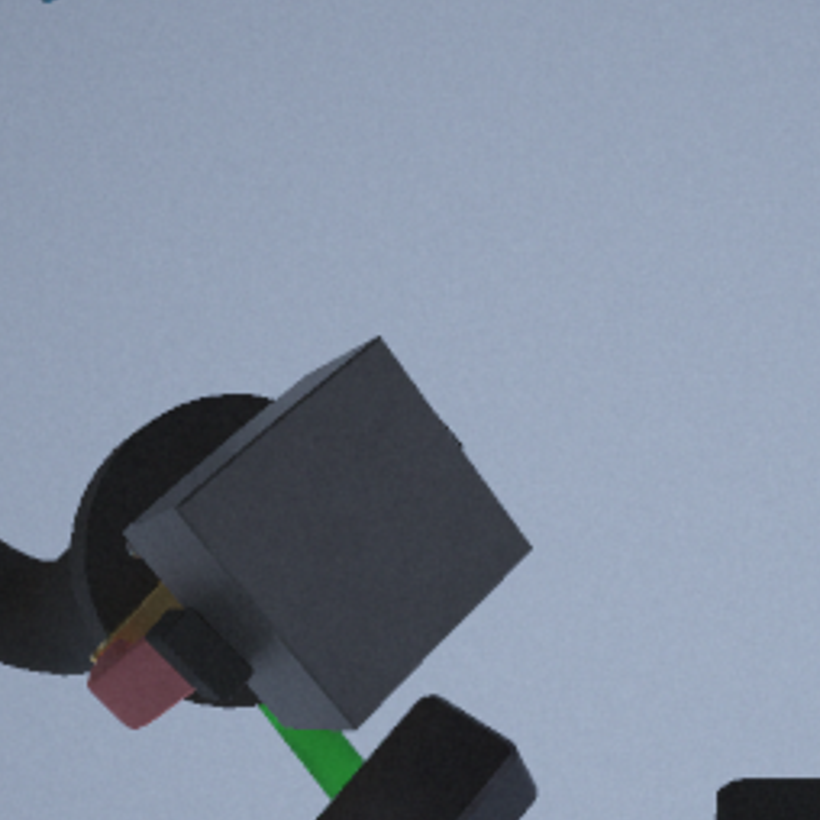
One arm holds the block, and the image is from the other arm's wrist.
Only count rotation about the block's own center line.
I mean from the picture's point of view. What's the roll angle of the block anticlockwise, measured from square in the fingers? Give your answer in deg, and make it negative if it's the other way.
-5
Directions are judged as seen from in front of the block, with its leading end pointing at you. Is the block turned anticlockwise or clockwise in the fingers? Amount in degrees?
clockwise, 5°
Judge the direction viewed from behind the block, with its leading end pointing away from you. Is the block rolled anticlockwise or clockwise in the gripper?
anticlockwise
